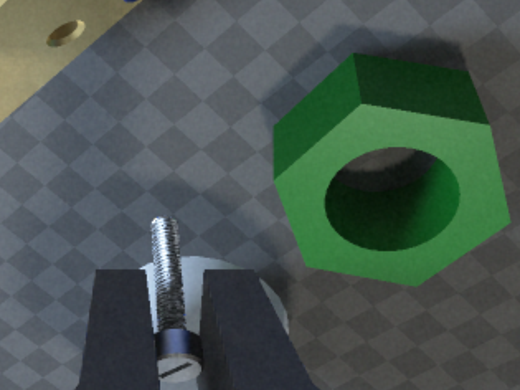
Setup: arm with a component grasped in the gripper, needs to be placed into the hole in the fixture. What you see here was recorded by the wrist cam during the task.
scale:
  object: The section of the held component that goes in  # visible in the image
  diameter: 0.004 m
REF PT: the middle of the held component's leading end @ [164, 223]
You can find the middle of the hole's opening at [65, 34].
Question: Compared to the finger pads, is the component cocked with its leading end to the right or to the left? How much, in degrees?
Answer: 0°
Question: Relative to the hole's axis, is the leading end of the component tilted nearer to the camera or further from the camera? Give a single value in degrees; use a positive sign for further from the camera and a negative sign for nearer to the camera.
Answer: 28
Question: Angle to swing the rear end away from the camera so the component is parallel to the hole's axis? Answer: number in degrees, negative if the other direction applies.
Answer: 28
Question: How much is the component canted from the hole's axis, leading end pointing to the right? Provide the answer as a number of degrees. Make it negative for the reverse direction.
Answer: 18
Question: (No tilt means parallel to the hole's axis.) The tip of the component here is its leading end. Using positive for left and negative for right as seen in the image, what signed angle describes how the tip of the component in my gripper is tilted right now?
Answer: -18°
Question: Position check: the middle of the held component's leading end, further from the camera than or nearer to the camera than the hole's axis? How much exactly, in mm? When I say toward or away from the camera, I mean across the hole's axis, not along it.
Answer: 0.0 mm
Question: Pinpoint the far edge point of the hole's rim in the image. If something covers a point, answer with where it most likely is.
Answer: [69, 40]
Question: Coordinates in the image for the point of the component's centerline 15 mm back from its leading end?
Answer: [170, 310]
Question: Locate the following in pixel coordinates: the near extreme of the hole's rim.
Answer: [62, 27]
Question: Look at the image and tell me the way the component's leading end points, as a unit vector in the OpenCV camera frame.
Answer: [0.00, -0.78, 0.63]
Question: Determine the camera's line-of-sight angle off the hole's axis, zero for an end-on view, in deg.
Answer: 64°
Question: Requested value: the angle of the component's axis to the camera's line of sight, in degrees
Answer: 53°
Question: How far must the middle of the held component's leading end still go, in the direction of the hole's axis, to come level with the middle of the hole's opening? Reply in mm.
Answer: 34.2 mm
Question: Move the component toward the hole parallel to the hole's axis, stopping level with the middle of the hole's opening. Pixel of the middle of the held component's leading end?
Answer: [65, 34]
